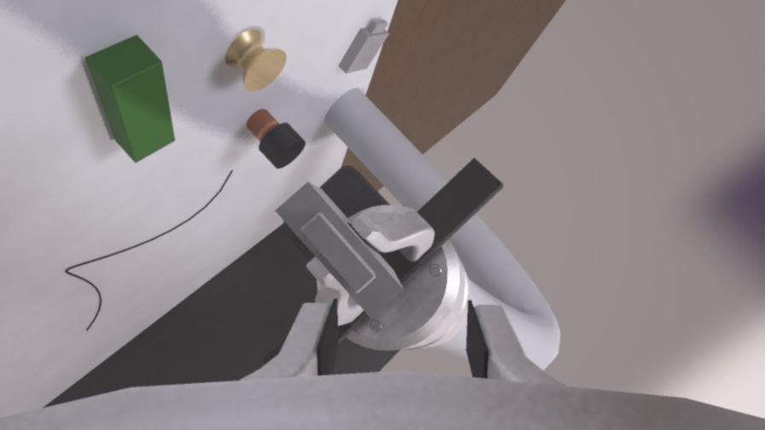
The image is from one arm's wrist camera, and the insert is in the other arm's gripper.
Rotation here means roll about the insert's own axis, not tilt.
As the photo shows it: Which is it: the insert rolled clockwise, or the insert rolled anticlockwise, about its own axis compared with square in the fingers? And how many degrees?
clockwise, 2°
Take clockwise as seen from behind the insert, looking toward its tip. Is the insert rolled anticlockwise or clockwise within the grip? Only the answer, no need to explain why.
anticlockwise
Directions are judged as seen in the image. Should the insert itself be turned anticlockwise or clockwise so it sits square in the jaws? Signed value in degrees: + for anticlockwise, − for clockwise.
2
